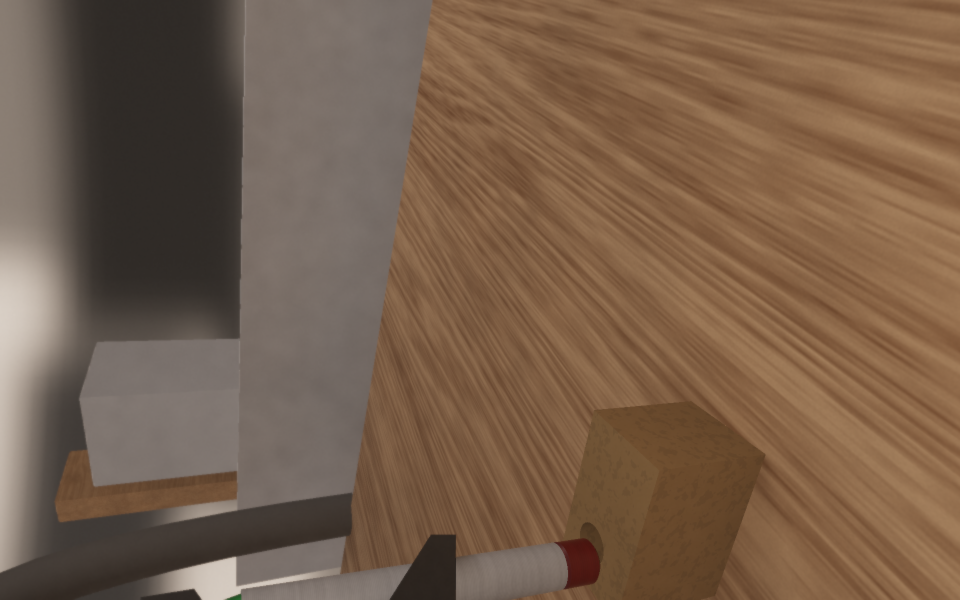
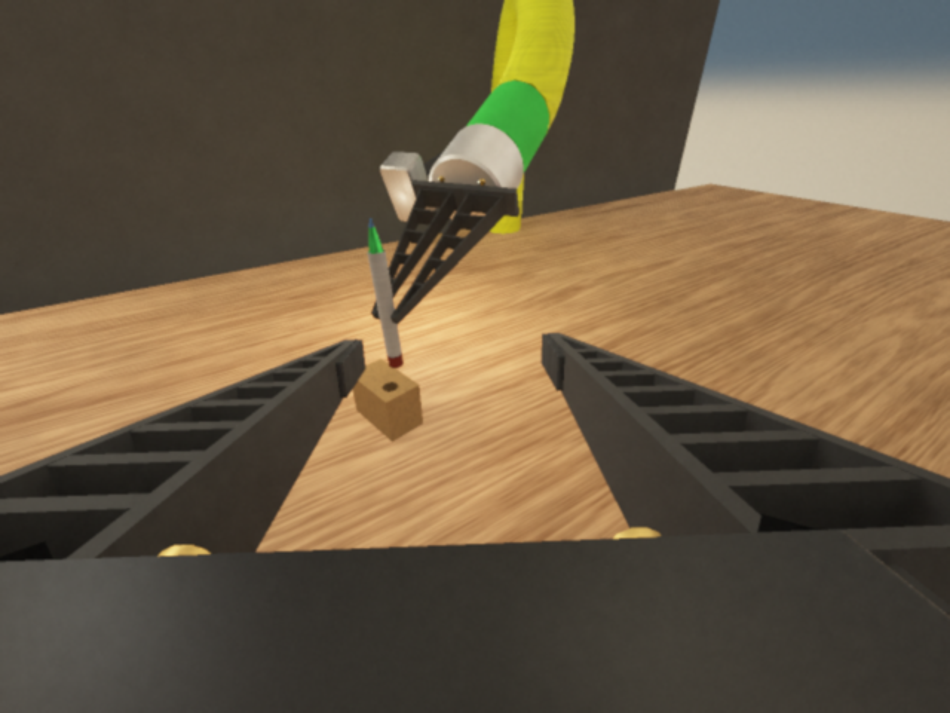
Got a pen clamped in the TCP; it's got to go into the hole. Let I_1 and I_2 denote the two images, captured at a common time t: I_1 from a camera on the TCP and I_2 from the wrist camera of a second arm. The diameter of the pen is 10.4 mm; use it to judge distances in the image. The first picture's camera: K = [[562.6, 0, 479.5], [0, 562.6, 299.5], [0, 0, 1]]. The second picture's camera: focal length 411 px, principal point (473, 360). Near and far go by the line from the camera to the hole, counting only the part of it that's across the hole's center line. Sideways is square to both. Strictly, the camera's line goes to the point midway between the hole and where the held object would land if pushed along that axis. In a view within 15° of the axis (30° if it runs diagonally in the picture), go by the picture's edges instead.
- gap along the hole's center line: 9 mm
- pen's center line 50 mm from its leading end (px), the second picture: (384, 297)
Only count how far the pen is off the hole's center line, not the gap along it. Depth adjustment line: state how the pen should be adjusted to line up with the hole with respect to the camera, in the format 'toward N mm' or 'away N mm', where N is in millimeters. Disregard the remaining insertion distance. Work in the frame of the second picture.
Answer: toward 11 mm
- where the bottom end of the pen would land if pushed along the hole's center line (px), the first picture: (620, 553)
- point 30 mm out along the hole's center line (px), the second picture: (384, 348)
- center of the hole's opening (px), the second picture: (390, 386)
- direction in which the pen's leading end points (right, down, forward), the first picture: [0.91, 0.05, 0.41]
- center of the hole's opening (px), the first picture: (591, 543)
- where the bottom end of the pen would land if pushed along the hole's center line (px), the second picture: (397, 376)
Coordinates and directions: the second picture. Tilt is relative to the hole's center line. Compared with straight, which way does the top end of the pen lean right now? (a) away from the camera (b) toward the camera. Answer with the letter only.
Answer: a
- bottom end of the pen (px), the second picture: (396, 365)
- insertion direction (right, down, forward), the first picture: [0.91, 0.00, 0.41]
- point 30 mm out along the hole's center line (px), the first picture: (491, 564)
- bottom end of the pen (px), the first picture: (590, 560)
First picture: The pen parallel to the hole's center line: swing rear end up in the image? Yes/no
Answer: no
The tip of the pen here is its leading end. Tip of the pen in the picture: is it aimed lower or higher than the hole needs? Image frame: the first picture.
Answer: lower
